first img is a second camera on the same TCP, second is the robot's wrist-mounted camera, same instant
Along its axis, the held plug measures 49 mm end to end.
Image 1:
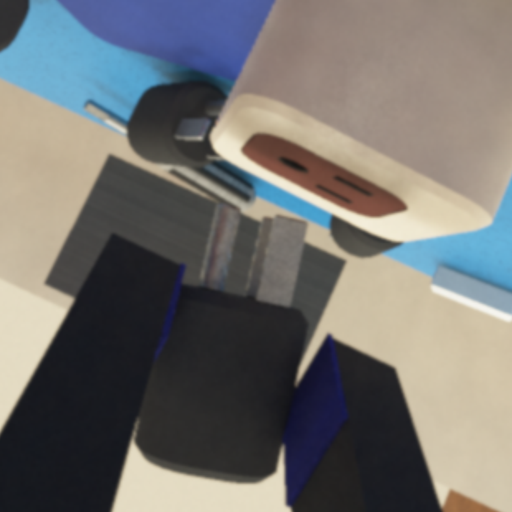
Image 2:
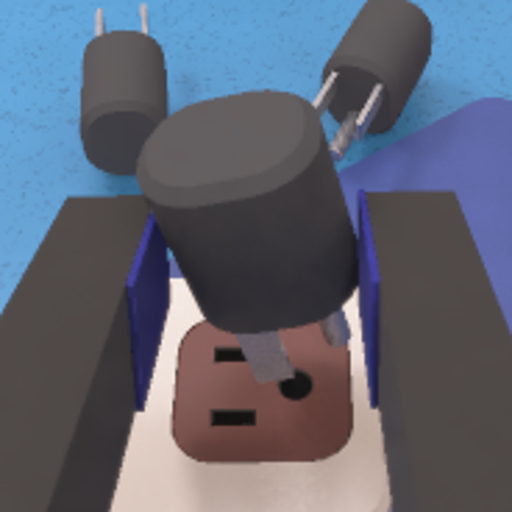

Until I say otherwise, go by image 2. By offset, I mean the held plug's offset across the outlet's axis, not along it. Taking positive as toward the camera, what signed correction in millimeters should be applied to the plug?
+1.1 mm
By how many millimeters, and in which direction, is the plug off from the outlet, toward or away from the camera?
1.1 mm away from the camera
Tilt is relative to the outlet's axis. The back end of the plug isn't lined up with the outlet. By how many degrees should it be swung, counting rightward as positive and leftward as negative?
+13°
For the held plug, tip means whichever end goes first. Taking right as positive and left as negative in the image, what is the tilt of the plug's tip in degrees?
13°
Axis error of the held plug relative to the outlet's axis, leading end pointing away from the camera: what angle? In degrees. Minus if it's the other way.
-5
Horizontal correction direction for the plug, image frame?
left
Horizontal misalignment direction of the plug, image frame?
right
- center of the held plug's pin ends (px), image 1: [259, 212]
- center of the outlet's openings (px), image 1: [320, 178]
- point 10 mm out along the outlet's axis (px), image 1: [298, 225]
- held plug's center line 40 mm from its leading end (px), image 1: [213, 418]
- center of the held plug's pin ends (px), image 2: [305, 342]
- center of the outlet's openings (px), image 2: [263, 384]
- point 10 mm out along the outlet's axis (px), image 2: [260, 353]
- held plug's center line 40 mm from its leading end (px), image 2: [241, 179]
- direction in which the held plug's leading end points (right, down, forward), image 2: [0.24, 0.75, 0.62]
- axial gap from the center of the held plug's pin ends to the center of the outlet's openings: 11.1 mm
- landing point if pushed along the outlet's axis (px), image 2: [306, 377]
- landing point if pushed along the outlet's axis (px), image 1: [283, 161]
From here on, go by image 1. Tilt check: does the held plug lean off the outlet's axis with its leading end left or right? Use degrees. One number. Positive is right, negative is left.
-12
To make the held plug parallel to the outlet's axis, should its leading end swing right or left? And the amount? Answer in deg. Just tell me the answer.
right, 12°
